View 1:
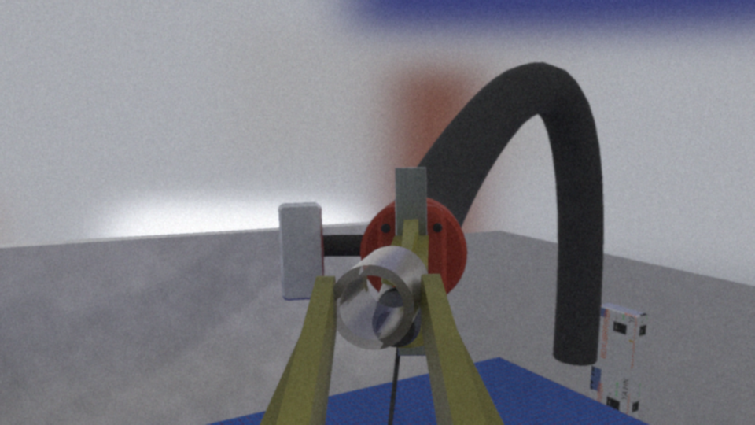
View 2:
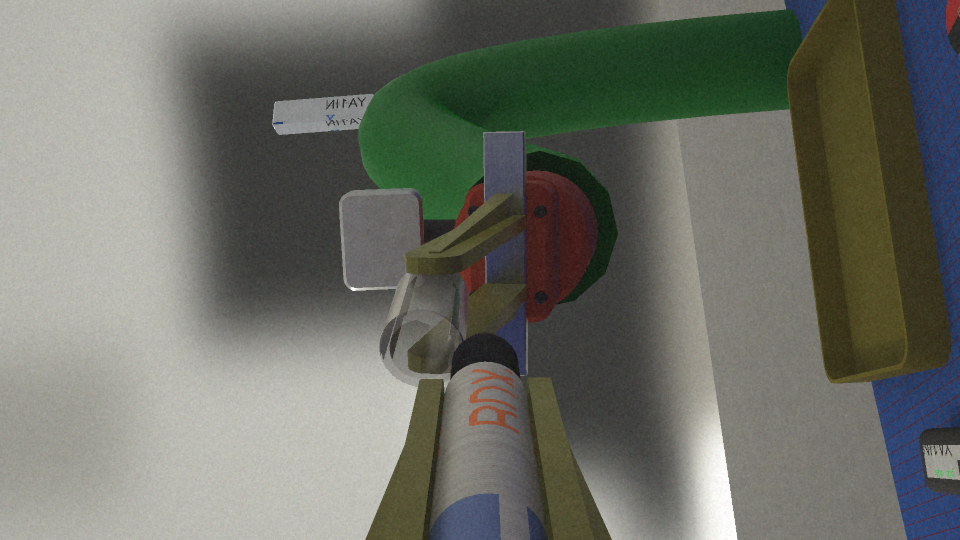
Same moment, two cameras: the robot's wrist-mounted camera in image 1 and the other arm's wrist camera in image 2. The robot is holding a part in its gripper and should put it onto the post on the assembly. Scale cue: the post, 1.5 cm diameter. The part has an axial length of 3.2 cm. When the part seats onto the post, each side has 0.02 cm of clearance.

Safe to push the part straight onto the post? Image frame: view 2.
Not yet. Tilt the part's back end 6.3 degrees farther from the camera, pivoting on its leading end. Move the part 14.7 mm right and 1.7 mm closer to the camera. Then guide it straight on.
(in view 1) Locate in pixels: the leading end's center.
(393, 281)
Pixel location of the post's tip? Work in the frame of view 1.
(395, 327)
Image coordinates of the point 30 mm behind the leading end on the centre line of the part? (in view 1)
(373, 305)
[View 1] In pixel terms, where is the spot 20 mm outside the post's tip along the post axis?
(391, 346)
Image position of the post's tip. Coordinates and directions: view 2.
(484, 356)
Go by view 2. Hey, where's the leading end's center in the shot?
(422, 349)
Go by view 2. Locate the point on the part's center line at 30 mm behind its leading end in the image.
(431, 302)
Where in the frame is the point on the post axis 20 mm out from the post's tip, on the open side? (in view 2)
(484, 329)
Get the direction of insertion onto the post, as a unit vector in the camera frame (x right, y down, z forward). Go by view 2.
[0.00, 0.23, -0.97]
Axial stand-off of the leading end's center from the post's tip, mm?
5.3 mm
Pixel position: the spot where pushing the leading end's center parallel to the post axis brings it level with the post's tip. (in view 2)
(420, 357)
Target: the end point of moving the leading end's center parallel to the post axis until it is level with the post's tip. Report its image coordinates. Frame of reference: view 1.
(394, 278)
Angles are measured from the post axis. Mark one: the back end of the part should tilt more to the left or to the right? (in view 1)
right
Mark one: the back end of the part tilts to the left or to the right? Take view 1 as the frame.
left
